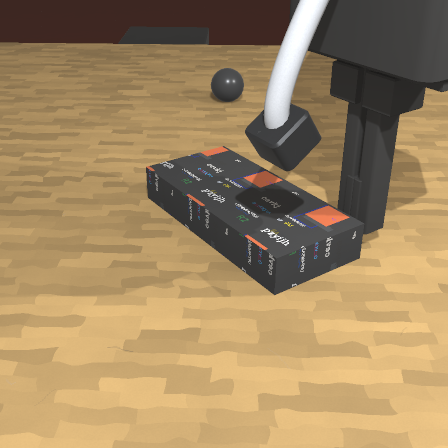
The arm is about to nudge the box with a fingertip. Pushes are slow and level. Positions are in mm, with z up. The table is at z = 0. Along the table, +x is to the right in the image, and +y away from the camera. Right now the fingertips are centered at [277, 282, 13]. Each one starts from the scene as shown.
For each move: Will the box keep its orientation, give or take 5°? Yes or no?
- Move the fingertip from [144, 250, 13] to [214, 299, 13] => No
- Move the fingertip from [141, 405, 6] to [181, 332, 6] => Yes
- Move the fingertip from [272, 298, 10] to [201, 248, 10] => No
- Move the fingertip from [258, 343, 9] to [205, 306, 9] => Yes
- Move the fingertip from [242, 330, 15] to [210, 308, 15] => Yes
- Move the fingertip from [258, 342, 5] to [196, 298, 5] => Yes
